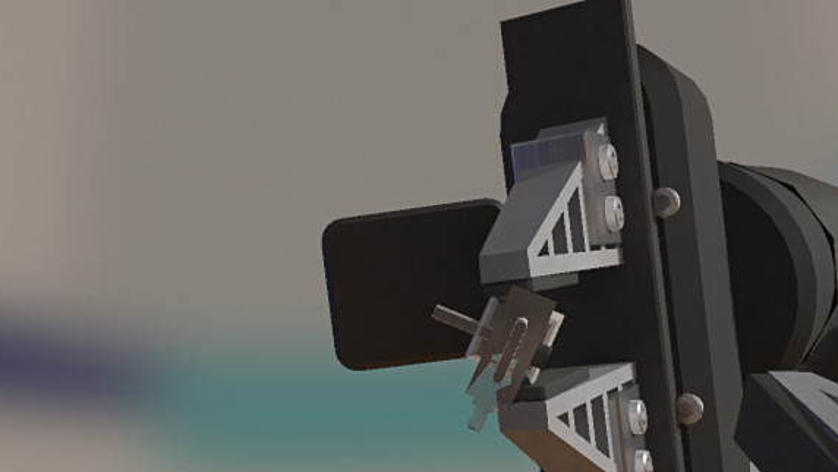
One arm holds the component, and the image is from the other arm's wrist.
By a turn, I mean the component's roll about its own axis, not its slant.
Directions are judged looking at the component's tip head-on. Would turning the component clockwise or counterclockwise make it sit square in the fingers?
Counterclockwise

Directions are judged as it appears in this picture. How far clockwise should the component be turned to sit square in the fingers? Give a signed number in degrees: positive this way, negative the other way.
-29.9

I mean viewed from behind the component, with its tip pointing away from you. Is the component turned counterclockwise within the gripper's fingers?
Yes
